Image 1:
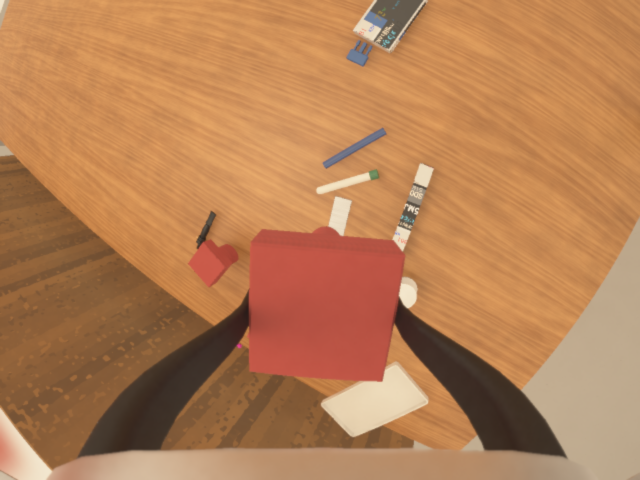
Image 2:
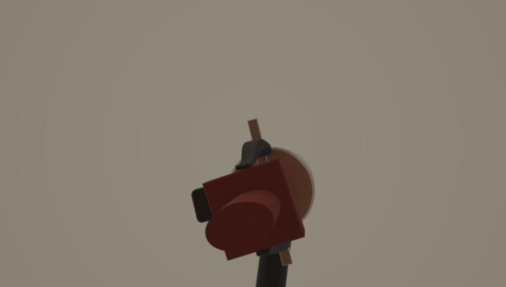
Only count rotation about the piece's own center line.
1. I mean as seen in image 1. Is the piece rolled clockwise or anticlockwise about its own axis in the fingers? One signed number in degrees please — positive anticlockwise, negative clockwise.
-5
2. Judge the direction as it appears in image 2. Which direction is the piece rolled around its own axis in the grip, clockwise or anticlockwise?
Anticlockwise
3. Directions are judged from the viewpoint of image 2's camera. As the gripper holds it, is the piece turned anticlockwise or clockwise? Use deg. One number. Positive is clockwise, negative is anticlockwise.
-5
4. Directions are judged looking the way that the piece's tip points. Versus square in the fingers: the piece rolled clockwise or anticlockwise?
Clockwise
